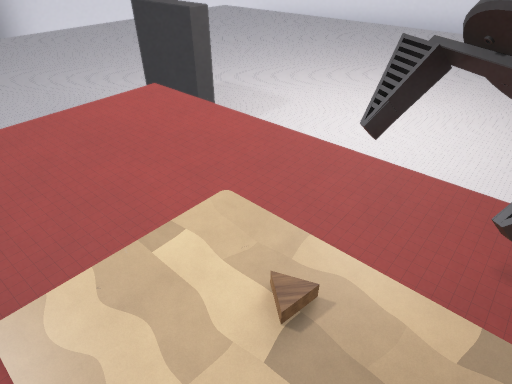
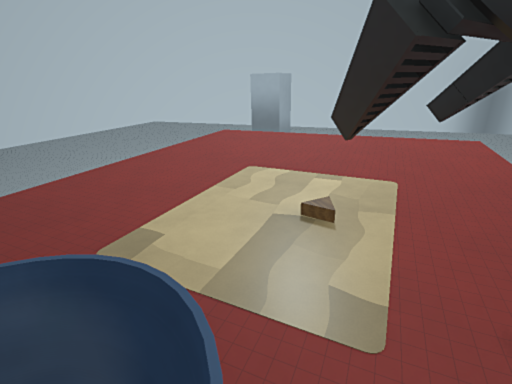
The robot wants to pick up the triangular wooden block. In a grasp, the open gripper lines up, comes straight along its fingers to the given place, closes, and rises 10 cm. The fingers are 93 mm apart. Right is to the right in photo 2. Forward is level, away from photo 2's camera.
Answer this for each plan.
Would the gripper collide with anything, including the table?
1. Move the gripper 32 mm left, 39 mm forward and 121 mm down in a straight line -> Yes.
